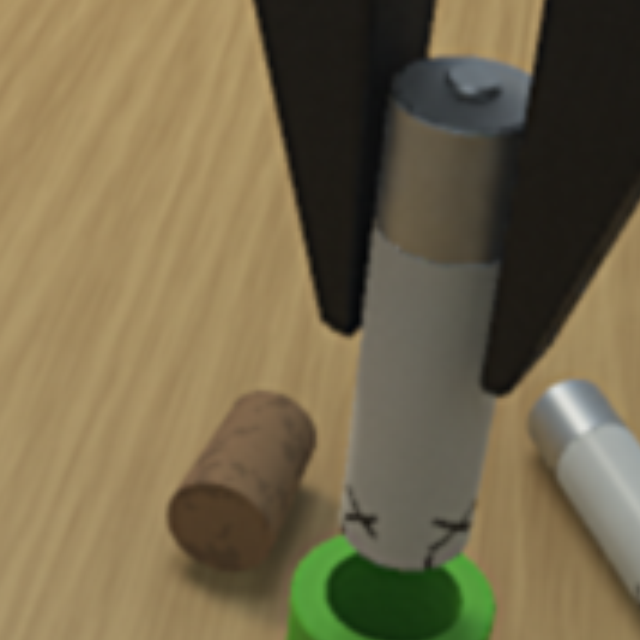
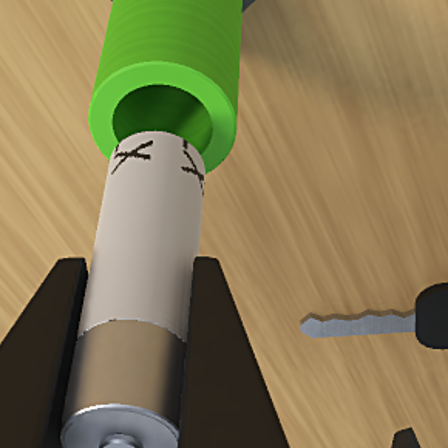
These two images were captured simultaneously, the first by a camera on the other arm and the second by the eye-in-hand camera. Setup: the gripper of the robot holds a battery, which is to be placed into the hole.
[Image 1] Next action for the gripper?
It's lined up and straight, so guide it straight in.
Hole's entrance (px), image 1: (393, 594)
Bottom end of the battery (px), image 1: (404, 527)
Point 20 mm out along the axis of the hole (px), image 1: (415, 455)
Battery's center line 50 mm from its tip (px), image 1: (472, 90)
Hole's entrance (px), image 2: (162, 127)
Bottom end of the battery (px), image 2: (157, 168)
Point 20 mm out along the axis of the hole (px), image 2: (151, 211)
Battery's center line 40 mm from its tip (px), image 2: (130, 376)
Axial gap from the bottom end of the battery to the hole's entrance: 10.1 mm
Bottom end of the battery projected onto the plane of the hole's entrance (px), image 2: (163, 127)
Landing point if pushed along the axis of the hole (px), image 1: (394, 595)
